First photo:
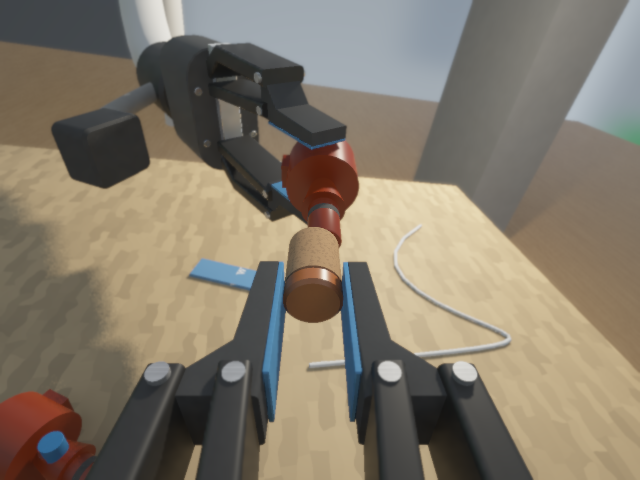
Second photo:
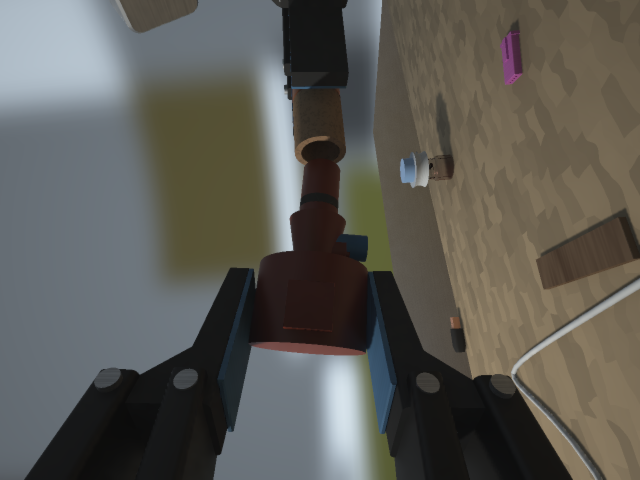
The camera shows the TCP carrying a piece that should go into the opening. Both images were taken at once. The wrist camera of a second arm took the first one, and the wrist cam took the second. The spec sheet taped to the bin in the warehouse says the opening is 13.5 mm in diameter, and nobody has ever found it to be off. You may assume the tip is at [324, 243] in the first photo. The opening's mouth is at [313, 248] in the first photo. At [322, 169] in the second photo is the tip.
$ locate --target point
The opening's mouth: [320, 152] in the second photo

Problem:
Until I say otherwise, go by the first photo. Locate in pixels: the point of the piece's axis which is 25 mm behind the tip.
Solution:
[323, 205]
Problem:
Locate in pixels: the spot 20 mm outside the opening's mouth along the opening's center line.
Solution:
[314, 220]
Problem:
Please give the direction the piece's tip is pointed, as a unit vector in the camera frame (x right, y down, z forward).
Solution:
[0.01, 0.66, -0.75]
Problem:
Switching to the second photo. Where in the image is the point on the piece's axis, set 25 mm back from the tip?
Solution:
[316, 231]
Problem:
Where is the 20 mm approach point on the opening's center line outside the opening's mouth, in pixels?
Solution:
[324, 202]
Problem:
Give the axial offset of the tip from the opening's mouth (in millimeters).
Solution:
4
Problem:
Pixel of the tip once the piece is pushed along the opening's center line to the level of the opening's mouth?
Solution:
[321, 159]
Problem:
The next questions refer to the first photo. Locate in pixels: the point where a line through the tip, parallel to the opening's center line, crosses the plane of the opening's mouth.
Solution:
[324, 249]
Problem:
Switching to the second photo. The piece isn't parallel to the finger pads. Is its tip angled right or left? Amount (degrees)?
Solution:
3° right
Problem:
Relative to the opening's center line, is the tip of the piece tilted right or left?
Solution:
Right
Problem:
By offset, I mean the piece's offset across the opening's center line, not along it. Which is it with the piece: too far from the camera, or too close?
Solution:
Too far from the camera, 4 mm.
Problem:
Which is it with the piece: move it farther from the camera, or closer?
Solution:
Move it closer to the camera, 4 mm.
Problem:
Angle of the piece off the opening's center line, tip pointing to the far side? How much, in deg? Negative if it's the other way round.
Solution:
1
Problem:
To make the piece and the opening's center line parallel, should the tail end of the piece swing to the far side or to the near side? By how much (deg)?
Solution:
1° to the far side
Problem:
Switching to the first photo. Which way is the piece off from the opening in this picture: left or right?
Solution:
right
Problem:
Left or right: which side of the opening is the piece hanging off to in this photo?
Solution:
right
